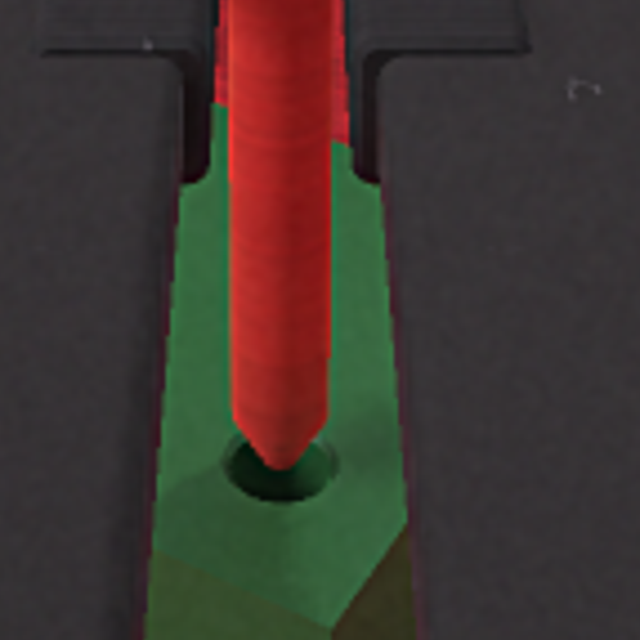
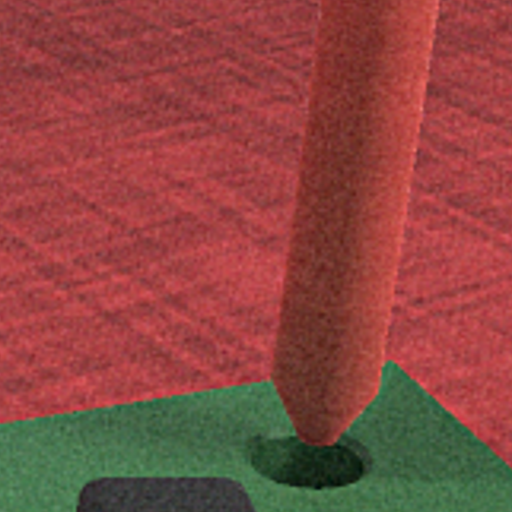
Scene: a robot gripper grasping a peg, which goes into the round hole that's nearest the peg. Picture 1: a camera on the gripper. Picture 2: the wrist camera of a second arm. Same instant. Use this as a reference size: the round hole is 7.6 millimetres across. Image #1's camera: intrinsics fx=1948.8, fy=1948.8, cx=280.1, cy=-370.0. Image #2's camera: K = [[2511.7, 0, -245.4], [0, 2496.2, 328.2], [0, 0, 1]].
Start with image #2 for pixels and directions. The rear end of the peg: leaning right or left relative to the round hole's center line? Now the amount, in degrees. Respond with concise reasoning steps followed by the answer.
Tip at (316, 437)
30 mm back along its center line: (376, 24)
If it were straight, that would be at (354, 25)
The difference has a component of 21.9 px right
At about 16.29 px/mm, that's 21.9 / 16.29 = 1.3 mm
Its rear end leans asin(1.3 / 30) = 2° that way, so its tip points left
So: right, 2°
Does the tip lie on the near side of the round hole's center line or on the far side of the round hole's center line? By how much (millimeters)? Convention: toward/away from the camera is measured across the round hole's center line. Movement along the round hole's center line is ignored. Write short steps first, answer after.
Image #2: tip at (316, 437), round hole at (307, 456)
Image #1: tip at (280, 456), round hole at (280, 461)
Let g be the gap along the axis, d the offset away from image #2's camera, and s the offset to the right in image #2
s ≈ 0.5 mm
In image #2 it looks 1.4 mm out along the axis: 0.87 g + 0.49 d = 1.4
In image #1 it looks 0.3 mm out along the axis: 0.77 g - 0.54 d - 0.34 s = 0.3
Solving: g = 1.2 mm, d = 0.8 mm
So: far side, 0.8 mm
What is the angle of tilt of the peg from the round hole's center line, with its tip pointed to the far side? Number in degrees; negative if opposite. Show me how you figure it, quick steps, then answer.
Tip at (316, 437)
30 mm back along its center line: (376, 24)
If it were straight, that would be at (354, 25)
The difference has a component of 2.9 px to the far side
At about 5.42 px/mm, that's 2.9 / 5.42 = 0.5 mm
Its rear end leans asin(0.5 / 30) = 1° that way, so its tip points to the near side
So: -1
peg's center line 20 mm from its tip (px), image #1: (280, 227)
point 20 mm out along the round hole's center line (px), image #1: (288, 227)
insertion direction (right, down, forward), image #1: [-0.03, 0.96, 0.28]
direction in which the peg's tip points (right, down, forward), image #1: [0.00, 0.95, 0.32]
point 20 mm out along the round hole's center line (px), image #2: (331, 190)
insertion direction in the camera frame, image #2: [0.02, 0.89, 0.46]
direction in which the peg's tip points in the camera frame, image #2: [-0.02, 0.89, 0.45]
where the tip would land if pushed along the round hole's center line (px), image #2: (315, 451)
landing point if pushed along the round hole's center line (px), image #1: (280, 469)
